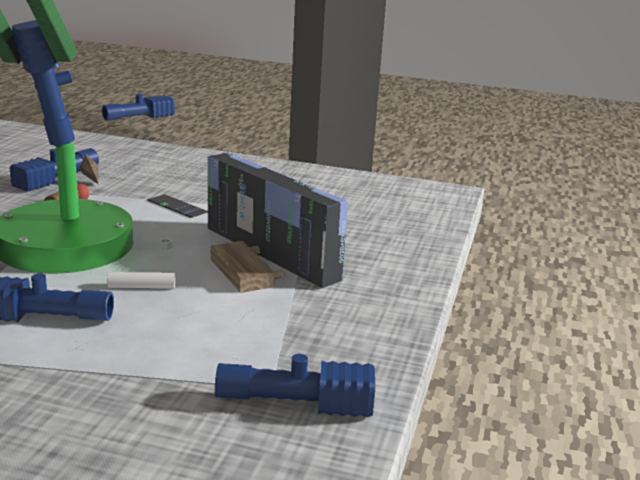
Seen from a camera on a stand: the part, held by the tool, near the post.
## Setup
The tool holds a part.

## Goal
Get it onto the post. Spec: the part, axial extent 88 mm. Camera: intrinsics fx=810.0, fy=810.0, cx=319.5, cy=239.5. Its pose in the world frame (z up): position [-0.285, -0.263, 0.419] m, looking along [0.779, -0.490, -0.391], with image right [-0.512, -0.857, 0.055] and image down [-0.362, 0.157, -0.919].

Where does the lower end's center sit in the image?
(62, 141)

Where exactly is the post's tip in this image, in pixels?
(64, 142)

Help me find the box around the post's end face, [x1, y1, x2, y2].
[57, 140, 71, 144]

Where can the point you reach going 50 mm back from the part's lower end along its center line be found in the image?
(44, 76)

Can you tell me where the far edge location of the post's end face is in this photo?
(64, 140)

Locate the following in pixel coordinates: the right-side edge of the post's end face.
(71, 142)

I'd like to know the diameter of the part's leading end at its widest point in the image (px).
26 px

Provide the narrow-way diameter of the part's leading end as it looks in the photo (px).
8 px

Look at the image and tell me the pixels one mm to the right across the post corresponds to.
1.4

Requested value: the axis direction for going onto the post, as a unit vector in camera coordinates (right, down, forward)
[-0.05, 0.92, 0.39]

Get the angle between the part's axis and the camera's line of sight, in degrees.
71.3°

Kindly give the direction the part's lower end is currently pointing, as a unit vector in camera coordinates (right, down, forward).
[0.11, 0.87, 0.48]

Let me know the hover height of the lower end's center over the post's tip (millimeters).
1.9 mm

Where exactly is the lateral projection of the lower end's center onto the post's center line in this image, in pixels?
(64, 140)

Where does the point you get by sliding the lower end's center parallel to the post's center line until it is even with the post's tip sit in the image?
(62, 143)

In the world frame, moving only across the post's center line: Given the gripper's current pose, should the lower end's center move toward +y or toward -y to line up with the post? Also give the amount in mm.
-y, 2.0 mm

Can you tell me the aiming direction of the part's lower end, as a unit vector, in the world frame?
[0.00, -0.19, -0.98]

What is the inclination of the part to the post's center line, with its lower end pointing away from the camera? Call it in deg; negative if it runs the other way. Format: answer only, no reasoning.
+2.8

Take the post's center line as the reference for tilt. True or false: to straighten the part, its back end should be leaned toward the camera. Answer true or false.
false

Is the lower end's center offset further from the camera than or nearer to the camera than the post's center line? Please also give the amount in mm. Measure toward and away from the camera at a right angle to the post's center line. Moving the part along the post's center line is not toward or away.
Can't tell exactly from this view: somewhere between 6.0 mm nearer and 6.0 mm further. A closer look or another angle would help.

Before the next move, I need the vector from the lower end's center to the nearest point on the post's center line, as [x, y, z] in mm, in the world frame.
[1.9, -2.0, 0.0]
